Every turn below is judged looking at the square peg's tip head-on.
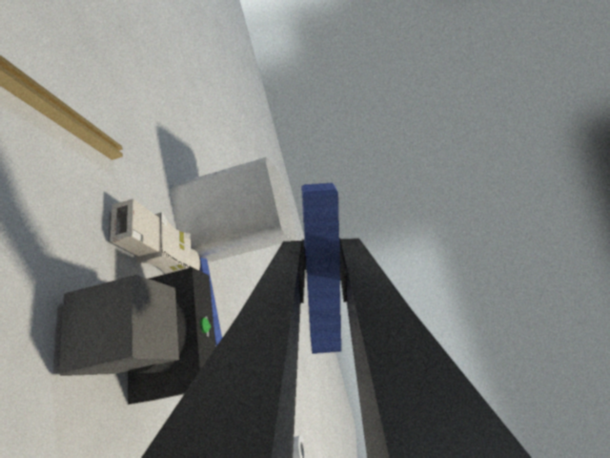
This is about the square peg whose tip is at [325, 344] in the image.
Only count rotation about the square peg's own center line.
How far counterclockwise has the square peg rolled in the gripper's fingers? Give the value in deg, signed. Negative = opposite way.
-5
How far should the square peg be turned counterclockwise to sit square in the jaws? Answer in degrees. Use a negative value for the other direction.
+5
